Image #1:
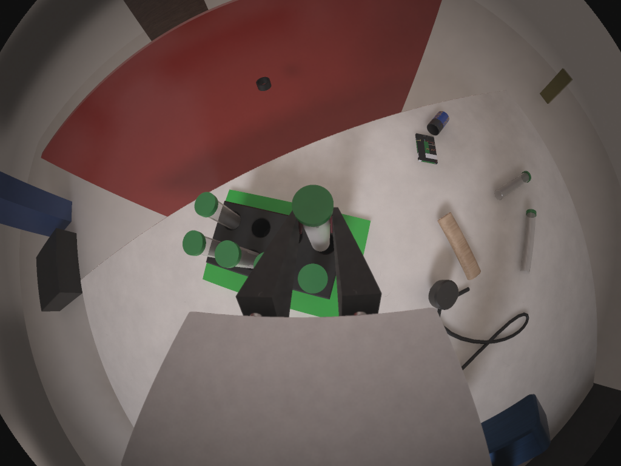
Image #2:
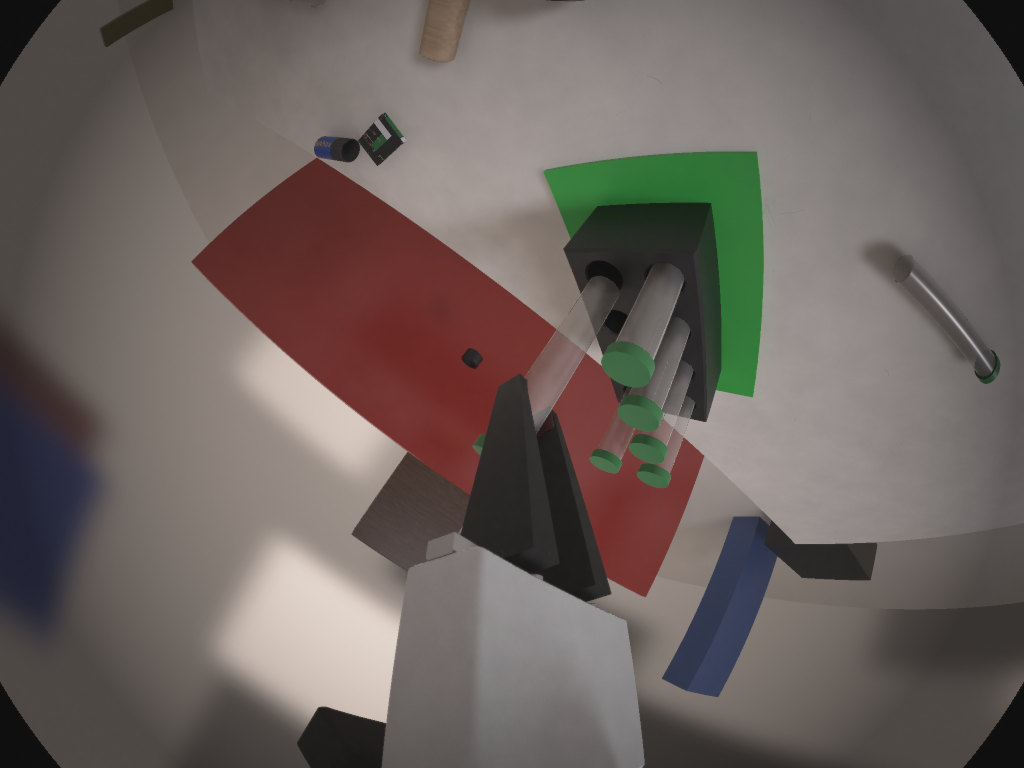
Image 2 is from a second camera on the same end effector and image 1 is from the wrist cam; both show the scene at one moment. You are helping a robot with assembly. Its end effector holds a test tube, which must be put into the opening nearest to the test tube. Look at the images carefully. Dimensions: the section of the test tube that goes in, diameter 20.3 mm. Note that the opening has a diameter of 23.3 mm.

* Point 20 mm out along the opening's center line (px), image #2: [591, 297]
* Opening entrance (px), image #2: [603, 277]
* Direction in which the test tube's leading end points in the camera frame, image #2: [0.53, -0.76, 0.37]
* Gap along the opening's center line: 4.1 mm
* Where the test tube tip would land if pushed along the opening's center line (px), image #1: [320, 243]
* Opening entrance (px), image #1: [325, 243]
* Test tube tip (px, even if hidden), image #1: [320, 242]
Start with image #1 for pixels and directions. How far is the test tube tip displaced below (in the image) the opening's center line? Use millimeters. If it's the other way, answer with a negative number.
-0.7
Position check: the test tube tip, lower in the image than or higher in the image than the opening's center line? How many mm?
Higher, 0.7 mm
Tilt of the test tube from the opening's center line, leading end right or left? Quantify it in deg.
Right, 0.4 degrees
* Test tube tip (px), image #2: [604, 288]
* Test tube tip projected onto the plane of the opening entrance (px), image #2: [607, 284]
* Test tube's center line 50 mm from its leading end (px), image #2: [568, 346]
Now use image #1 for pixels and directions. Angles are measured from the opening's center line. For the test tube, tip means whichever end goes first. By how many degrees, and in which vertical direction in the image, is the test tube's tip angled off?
2.1° down
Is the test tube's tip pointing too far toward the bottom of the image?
Yes
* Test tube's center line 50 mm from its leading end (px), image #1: [318, 232]
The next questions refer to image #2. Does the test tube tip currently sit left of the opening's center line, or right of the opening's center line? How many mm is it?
Right, 3.8 mm
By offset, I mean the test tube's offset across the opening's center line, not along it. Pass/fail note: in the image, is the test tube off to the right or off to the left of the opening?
Off to the right
